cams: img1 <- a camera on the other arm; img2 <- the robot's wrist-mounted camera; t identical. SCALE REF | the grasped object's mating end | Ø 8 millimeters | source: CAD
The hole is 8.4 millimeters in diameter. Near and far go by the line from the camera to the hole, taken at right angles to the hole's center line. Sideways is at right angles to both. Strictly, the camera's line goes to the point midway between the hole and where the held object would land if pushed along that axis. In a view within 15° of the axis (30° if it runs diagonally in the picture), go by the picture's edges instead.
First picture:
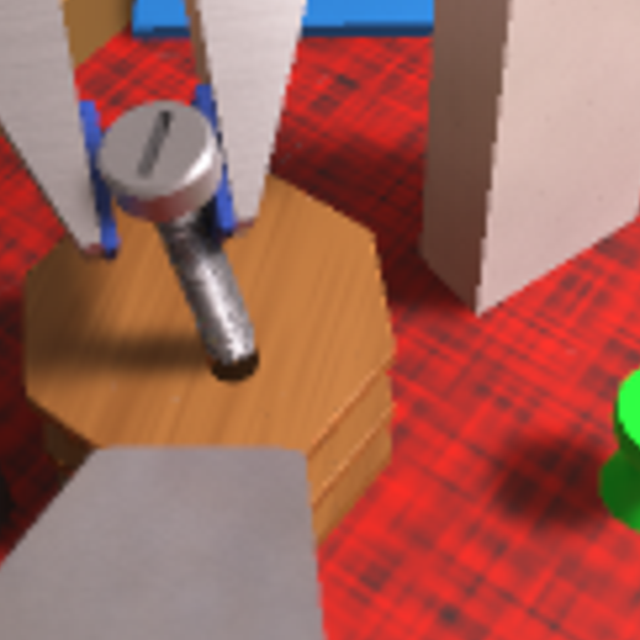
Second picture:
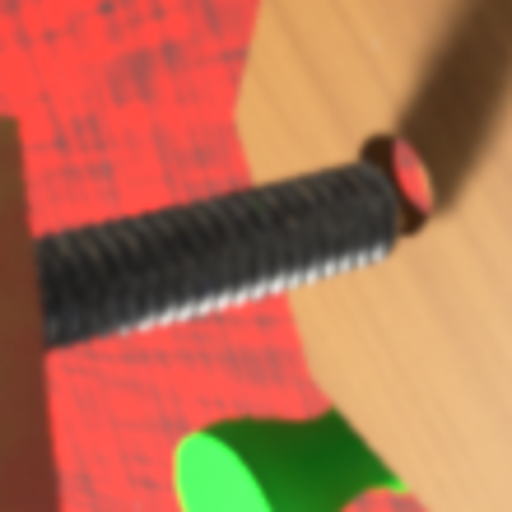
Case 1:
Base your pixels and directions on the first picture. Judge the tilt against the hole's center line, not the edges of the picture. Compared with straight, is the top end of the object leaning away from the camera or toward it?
Toward

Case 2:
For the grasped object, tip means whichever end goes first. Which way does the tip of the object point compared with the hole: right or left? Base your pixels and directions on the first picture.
Right

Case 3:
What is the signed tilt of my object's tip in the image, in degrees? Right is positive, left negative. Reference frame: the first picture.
7°

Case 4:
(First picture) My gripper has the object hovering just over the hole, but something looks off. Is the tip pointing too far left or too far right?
Too far right.

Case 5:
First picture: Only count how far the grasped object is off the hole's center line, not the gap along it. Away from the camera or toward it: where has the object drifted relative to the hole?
Away from it
